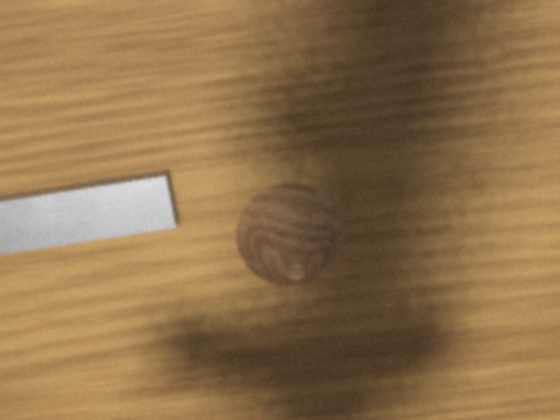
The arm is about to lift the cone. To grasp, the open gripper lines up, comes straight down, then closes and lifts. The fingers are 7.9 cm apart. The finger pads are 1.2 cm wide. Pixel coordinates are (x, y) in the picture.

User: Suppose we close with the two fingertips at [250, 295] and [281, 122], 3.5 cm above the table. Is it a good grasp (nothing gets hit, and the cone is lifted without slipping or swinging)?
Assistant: No
